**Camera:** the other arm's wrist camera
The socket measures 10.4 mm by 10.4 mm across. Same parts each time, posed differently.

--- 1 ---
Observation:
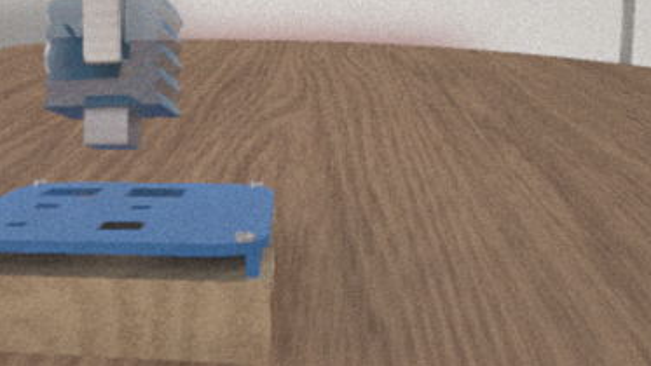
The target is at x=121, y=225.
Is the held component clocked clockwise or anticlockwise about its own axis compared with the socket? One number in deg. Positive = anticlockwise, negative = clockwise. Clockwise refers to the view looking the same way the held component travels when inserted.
-7

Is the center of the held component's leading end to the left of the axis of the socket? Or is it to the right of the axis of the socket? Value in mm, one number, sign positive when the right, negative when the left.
-1.8

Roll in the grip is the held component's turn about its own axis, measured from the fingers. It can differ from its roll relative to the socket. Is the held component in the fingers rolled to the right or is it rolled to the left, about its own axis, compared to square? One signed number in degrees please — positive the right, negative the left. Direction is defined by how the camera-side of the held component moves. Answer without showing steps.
-15

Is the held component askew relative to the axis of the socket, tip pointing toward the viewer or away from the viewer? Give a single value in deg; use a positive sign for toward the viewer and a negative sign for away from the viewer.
12

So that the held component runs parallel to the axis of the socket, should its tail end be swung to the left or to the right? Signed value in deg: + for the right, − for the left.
-3
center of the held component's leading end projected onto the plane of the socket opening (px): x=114, y=233

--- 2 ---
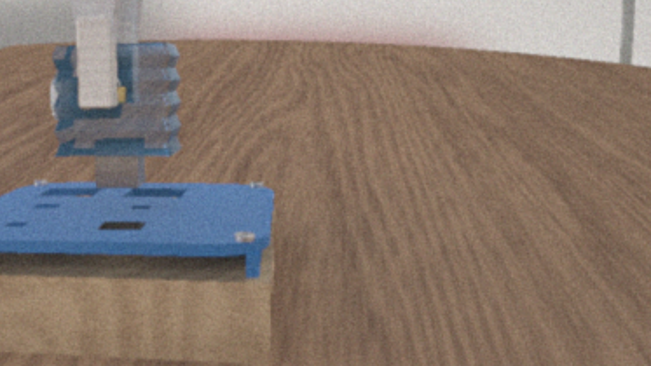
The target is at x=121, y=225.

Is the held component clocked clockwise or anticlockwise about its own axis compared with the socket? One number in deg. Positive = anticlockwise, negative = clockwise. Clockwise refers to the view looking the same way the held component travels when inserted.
0

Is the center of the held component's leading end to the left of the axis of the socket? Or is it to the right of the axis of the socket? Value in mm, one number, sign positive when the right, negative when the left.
0.0

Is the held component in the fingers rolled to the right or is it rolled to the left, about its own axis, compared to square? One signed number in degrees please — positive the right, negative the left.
0

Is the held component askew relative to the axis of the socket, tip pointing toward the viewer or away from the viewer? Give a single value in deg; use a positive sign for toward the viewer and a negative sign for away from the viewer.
0

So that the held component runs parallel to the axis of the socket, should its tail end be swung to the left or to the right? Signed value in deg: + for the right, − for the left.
0
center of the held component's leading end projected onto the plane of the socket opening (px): x=122, y=225

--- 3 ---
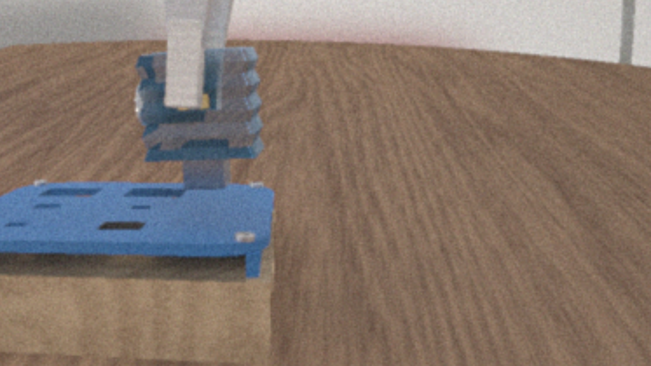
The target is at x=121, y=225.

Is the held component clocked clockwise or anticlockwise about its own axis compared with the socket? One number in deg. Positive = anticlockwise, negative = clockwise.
-5

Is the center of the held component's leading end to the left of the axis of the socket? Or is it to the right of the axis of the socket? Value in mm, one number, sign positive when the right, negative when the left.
21.4

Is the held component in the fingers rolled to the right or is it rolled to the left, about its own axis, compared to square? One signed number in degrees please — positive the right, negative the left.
0

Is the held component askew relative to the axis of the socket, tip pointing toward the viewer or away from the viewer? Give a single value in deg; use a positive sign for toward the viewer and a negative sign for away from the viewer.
-3

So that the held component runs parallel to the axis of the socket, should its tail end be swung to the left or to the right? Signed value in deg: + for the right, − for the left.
4
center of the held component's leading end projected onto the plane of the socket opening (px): x=208, y=219

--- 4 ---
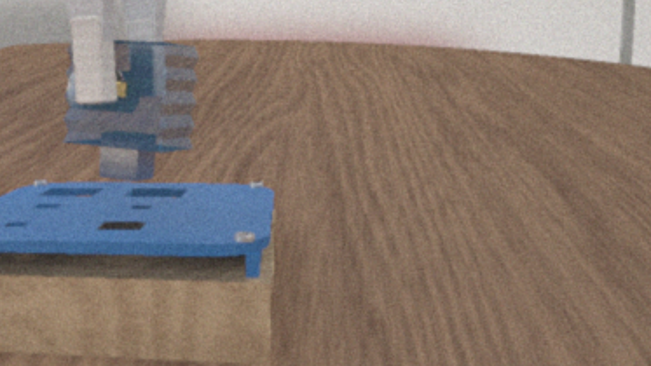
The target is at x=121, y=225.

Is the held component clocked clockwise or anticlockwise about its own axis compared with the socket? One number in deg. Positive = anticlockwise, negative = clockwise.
-16

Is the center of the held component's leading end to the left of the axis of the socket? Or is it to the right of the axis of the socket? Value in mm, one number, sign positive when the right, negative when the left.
1.4

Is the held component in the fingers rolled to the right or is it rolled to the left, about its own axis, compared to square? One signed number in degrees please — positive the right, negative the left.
0

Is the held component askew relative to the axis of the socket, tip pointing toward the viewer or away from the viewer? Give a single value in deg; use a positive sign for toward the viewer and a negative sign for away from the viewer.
0

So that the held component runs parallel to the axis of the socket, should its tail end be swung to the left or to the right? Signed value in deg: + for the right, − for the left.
-5
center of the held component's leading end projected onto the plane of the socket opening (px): x=127, y=219

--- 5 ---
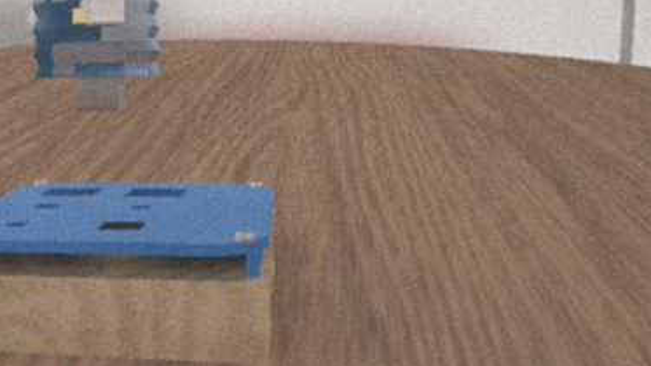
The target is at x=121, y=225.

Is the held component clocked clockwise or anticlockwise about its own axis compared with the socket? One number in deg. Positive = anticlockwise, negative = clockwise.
2

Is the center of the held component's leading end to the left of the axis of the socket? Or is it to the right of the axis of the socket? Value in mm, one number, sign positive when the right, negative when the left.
-4.3

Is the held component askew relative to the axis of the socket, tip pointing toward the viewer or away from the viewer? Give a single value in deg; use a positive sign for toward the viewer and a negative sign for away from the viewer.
-1

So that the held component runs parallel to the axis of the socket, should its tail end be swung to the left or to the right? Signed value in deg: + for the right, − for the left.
0
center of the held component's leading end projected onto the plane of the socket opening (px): x=104, y=225

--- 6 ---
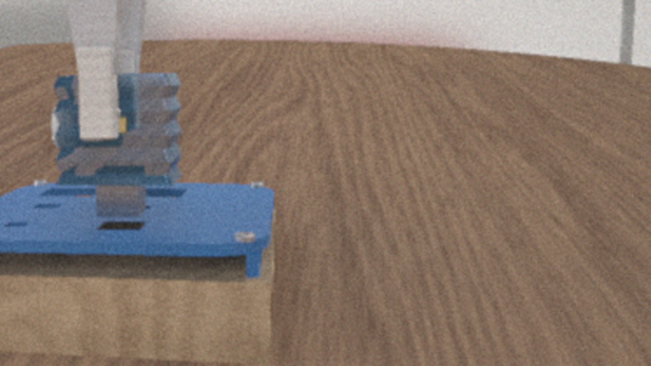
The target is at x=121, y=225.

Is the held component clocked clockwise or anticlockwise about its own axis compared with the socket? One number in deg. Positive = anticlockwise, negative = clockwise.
0

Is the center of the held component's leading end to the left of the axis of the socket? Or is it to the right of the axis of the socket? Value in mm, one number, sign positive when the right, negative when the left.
0.0

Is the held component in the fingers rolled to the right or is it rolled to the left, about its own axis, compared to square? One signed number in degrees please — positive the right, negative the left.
0

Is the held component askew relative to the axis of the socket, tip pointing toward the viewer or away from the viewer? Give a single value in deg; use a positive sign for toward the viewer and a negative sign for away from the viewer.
0

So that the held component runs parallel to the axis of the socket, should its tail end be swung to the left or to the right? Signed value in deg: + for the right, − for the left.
0
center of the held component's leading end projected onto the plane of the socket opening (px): x=121, y=225

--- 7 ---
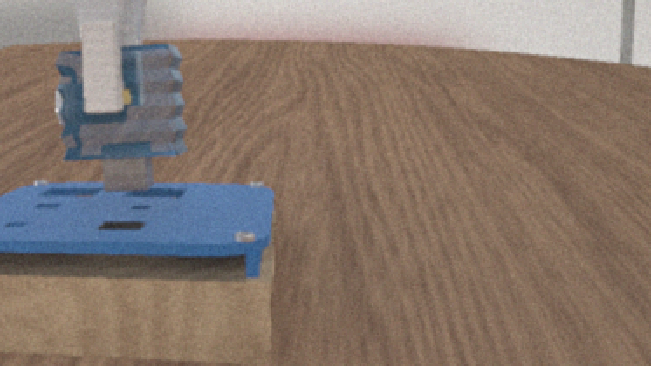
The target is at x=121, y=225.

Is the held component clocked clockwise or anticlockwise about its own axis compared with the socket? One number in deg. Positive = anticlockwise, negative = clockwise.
0

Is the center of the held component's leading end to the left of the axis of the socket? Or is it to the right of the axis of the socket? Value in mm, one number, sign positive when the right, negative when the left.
2.0

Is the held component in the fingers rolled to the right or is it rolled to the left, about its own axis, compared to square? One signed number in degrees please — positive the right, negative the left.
0

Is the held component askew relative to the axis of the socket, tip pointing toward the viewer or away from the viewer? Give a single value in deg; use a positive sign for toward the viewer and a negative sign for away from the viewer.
3

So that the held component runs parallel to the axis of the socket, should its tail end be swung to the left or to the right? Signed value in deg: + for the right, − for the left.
3
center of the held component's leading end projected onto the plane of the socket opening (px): x=130, y=225

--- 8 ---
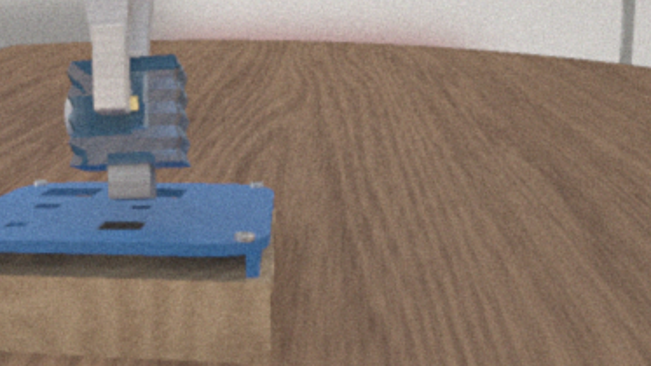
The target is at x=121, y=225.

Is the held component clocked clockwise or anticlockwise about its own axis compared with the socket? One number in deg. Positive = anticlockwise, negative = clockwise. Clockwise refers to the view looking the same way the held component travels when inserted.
1

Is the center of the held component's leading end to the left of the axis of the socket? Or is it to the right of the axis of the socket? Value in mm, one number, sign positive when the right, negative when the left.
2.9

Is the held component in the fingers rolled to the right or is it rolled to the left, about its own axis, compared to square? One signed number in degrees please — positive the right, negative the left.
0

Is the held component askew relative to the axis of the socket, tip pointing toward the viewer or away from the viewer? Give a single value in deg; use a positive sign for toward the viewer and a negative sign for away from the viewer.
12

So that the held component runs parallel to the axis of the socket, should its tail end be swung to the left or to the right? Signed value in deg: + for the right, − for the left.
0
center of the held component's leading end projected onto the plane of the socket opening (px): x=133, y=223
